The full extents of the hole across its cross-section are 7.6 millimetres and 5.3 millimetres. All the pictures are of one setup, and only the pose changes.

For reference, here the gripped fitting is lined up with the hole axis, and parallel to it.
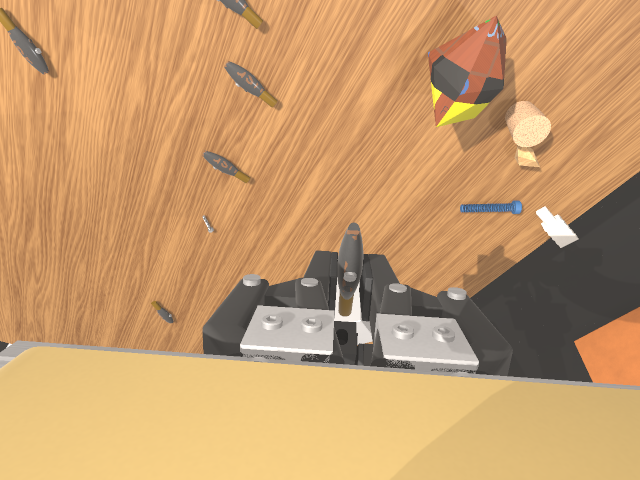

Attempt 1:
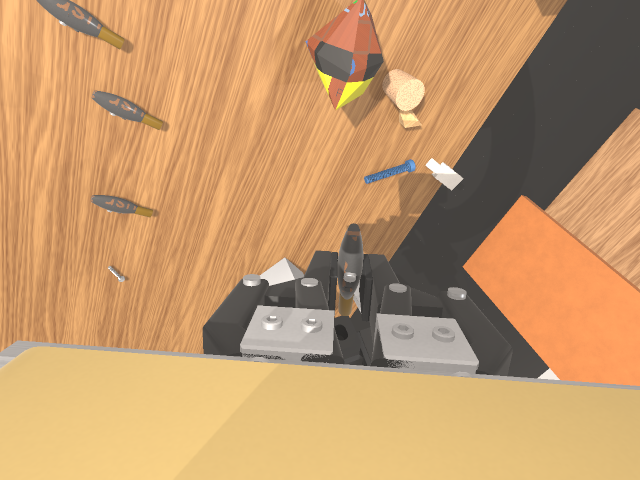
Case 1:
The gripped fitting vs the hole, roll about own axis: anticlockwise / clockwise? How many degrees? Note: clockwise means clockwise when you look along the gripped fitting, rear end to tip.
clockwise, 24°

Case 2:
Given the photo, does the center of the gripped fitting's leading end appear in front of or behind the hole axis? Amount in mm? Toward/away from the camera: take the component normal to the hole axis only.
in front, 1 mm

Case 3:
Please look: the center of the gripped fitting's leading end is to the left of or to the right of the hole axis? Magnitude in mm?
right, 1 mm

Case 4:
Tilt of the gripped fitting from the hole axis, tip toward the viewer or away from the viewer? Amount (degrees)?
0°

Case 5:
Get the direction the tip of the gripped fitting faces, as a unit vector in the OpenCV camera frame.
[-0.01, 0.65, 0.76]

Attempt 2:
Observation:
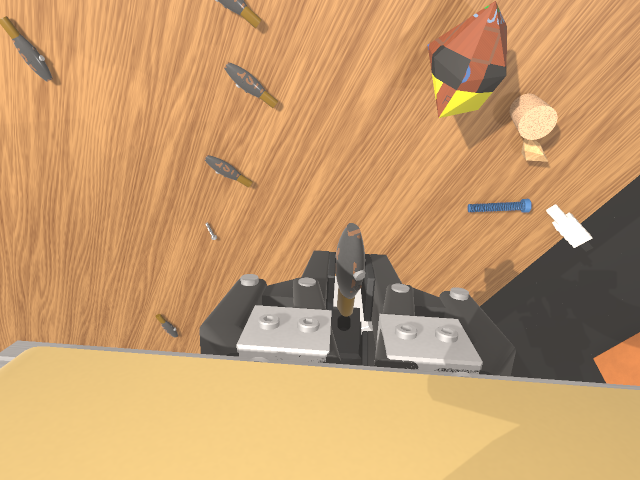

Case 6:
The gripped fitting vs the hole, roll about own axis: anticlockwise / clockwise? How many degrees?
anticlockwise, 29°

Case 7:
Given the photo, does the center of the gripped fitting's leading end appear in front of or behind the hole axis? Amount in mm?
0 mm

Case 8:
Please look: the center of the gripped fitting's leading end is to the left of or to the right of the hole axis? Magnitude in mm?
0 mm

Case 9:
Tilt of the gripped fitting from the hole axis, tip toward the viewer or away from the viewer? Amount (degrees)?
away, 3°

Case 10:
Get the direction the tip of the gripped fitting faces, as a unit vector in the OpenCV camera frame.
[-0.01, 0.66, 0.75]

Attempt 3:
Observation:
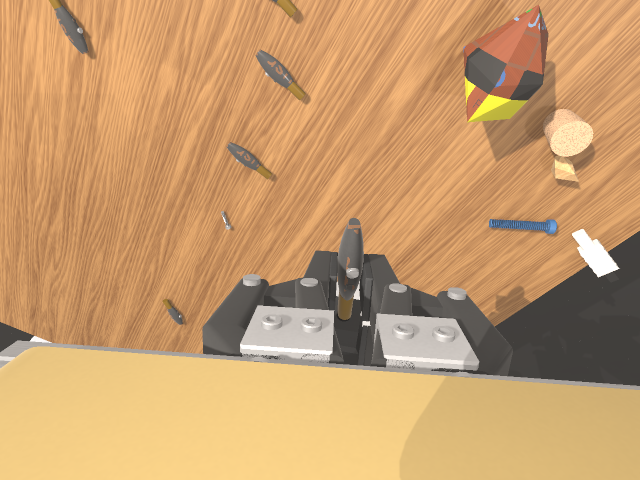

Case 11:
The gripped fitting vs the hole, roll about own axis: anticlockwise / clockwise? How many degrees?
anticlockwise, 12°

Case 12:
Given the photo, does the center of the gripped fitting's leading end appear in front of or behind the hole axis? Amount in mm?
0 mm

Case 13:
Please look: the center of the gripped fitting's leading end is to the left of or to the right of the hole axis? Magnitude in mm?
0 mm

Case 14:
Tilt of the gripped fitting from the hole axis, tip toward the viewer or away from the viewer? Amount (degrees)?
0°

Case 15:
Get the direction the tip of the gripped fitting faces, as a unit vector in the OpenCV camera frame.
[-0.03, 0.72, 0.69]
